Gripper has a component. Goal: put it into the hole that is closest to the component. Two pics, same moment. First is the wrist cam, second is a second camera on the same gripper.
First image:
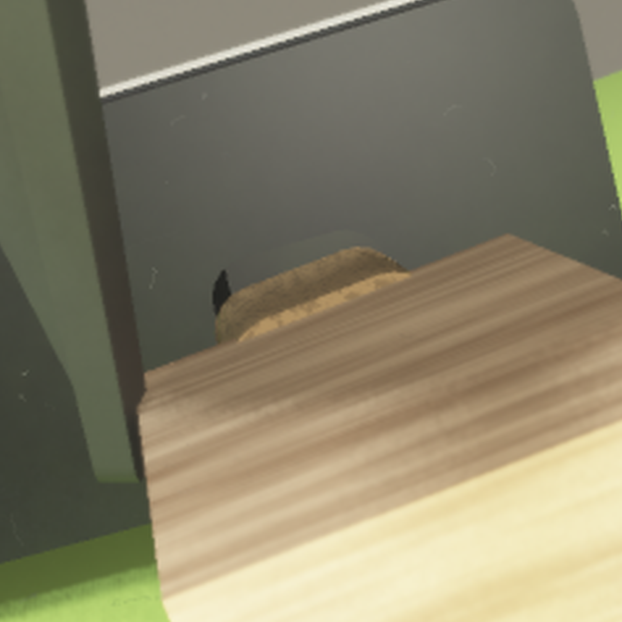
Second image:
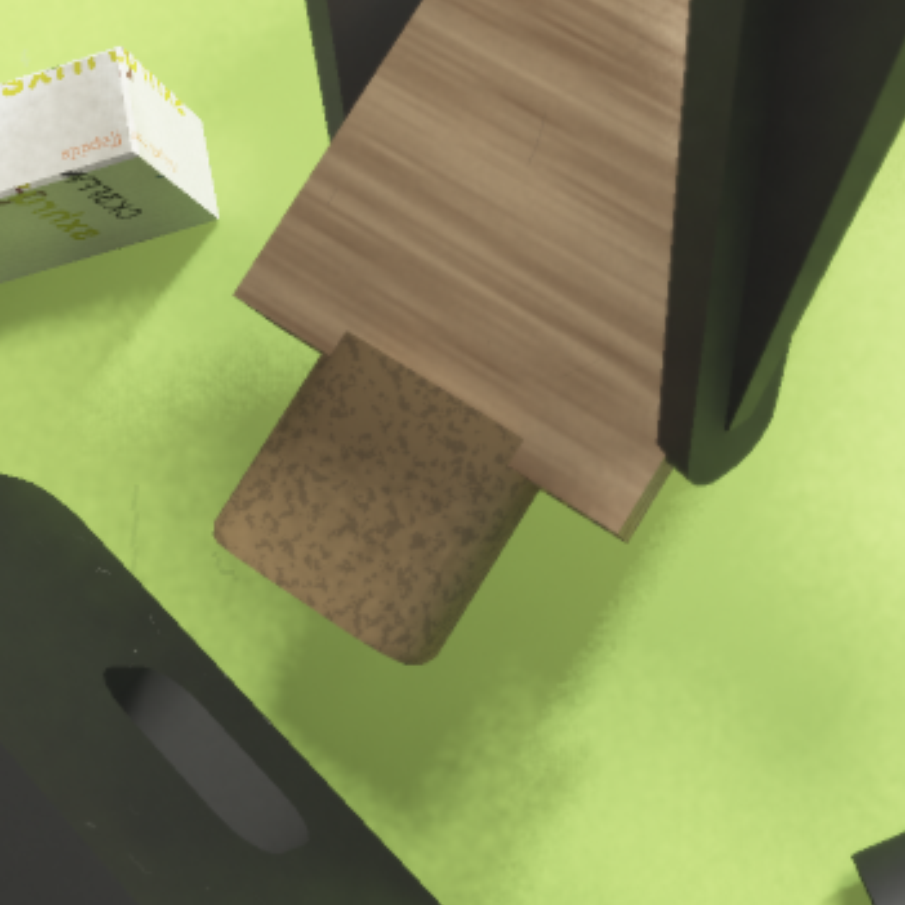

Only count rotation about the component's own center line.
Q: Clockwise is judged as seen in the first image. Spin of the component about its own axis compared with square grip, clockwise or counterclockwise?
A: Counterclockwise
